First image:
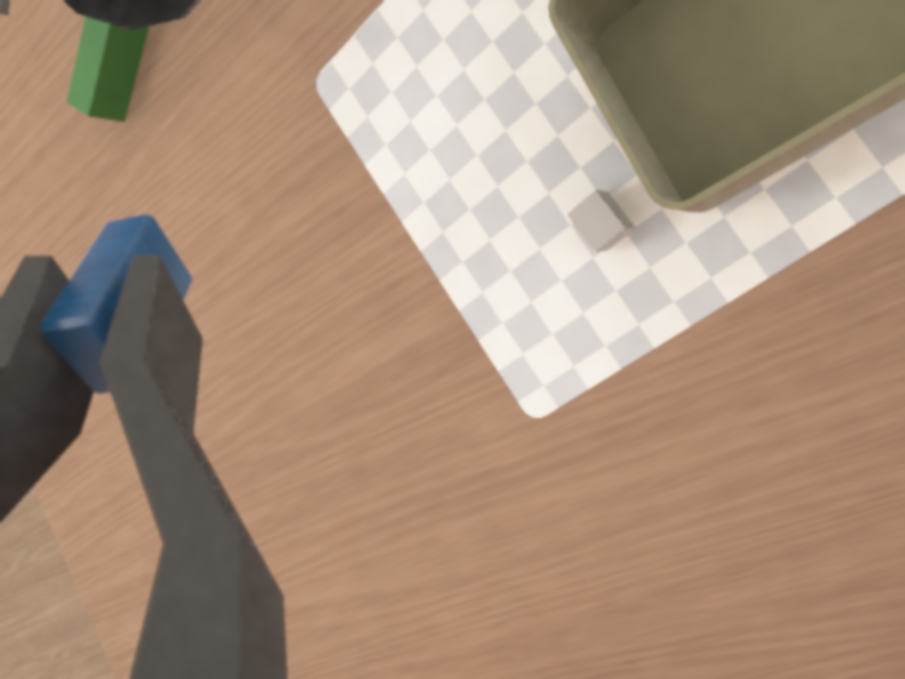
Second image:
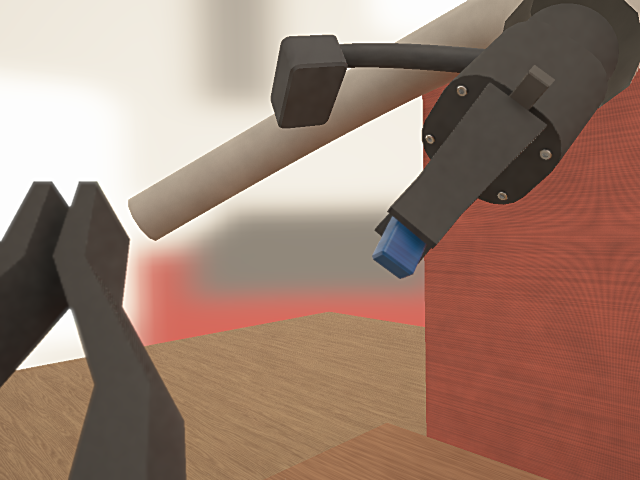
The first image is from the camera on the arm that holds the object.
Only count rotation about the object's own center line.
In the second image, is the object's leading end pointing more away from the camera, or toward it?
toward
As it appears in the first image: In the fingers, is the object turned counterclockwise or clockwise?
counterclockwise
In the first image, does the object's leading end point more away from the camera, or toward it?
away
